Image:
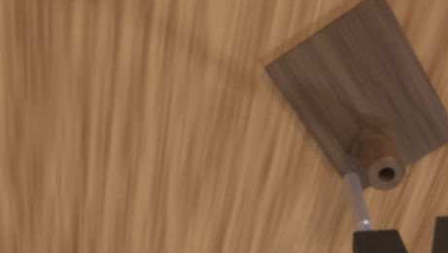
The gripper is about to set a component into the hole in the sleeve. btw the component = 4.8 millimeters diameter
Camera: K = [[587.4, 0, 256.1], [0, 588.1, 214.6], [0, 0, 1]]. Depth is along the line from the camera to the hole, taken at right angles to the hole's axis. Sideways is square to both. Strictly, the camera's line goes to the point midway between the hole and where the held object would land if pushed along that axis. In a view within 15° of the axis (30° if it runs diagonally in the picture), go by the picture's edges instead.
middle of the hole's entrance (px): (386, 174)
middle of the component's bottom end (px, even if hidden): (350, 178)
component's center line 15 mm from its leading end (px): (357, 204)
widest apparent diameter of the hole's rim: 17 px
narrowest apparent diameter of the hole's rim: 14 px
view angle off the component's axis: 31.2°
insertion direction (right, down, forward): [-0.03, -0.57, 0.82]
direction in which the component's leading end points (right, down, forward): [0.00, -0.55, 0.83]

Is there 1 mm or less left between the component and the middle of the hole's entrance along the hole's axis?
yes
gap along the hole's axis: 0.2 mm
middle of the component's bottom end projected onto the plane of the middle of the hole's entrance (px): (350, 178)

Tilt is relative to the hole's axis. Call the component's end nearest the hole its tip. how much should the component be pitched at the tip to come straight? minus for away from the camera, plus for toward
+1.7°

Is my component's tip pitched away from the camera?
Yes.

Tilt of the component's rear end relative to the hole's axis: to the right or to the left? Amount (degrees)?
left, 0.8°
